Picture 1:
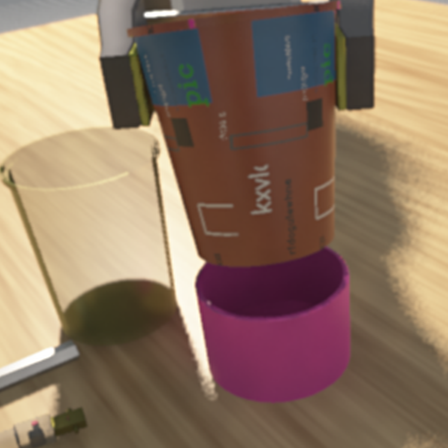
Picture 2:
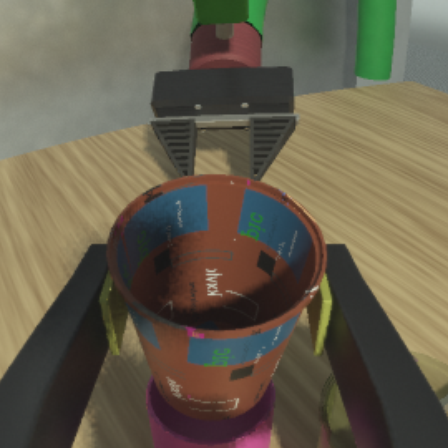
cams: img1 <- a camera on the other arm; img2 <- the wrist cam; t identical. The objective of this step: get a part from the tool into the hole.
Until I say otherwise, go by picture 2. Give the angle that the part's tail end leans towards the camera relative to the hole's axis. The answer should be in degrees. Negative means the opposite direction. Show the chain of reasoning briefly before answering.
If it were straight, the part would be seen about 43° from end-on
It's seen about 30° from end-on
Its tail end leans 43 - 30 = 13° closer to the camera, so its tip points farther from the camera
Answer: 13
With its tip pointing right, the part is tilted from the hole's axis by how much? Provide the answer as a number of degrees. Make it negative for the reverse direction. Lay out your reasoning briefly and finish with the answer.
Tip at [211, 367]
50 mm back along its center line: [215, 280]
If it were straight, that would be at [209, 255]
The difference has a component of 5.2 px right
At about 3.37 px/mm, that's 5.2 / 3.37 = 1.5 mm
Its tail end leans asin(1.5 / 50) = 2° that way, so its tip points left
Answer: -2
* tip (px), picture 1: [265, 242]
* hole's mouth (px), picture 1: [271, 274]
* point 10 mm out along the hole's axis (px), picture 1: [268, 247]
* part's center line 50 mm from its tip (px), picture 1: [242, 75]
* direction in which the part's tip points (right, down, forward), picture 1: [0.12, 0.92, 0.37]
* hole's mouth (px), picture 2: [210, 391]
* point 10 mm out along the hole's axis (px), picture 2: [209, 373]
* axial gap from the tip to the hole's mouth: 12.6 mm
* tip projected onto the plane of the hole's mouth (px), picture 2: [212, 389]
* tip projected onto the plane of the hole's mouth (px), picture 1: [268, 276]
